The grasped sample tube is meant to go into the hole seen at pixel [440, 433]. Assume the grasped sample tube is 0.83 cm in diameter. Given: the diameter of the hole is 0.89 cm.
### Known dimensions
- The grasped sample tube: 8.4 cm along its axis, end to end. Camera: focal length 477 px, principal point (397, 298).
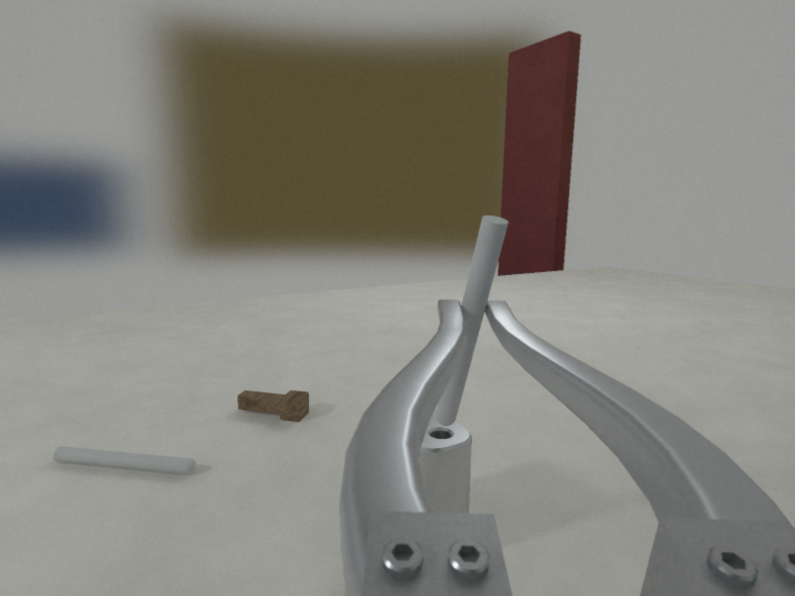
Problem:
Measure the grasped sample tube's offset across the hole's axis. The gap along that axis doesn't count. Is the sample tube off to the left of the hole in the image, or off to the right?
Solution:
It's off to the right.
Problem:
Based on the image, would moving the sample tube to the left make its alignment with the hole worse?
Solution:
No
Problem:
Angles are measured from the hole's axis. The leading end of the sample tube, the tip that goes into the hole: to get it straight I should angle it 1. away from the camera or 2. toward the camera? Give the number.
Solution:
2
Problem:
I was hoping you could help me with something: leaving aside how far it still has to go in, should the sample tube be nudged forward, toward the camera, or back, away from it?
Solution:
back
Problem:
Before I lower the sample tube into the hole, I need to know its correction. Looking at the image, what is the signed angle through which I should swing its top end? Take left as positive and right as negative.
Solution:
10°
